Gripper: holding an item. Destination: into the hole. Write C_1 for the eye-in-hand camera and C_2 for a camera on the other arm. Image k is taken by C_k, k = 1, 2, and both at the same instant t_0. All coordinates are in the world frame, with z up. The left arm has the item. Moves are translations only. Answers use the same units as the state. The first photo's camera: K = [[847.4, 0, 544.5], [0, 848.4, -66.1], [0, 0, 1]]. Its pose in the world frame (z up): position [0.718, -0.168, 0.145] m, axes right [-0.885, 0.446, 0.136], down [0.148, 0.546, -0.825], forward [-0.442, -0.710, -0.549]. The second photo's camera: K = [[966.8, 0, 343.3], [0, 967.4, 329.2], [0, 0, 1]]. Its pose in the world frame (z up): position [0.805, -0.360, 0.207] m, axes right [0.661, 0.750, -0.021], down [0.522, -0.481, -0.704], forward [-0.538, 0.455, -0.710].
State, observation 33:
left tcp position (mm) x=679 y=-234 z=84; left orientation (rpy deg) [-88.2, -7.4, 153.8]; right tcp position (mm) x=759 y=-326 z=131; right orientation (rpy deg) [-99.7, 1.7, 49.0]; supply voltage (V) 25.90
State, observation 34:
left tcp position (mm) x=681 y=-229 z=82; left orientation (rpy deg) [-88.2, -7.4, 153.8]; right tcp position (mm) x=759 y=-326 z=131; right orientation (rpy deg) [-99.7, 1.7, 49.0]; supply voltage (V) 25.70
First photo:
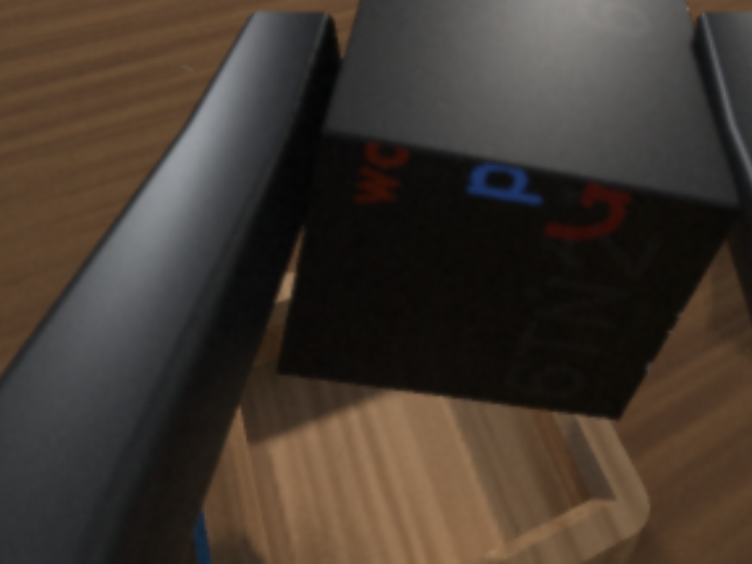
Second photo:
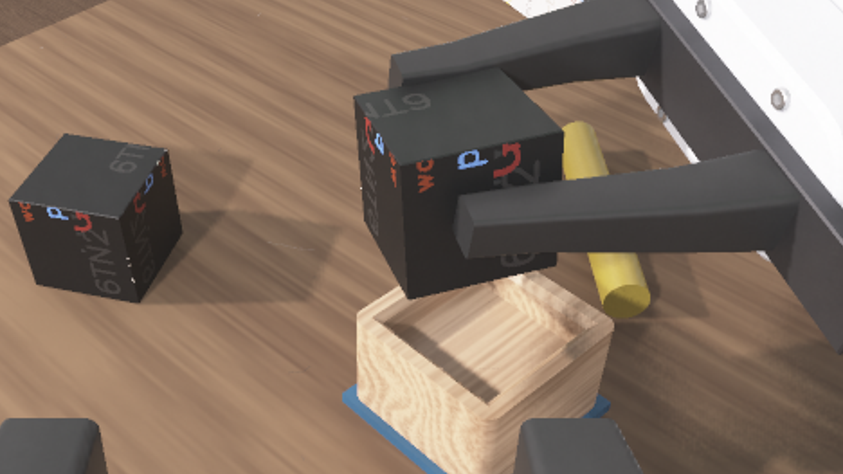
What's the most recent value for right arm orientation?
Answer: [-99.7, 1.7, 49.0]
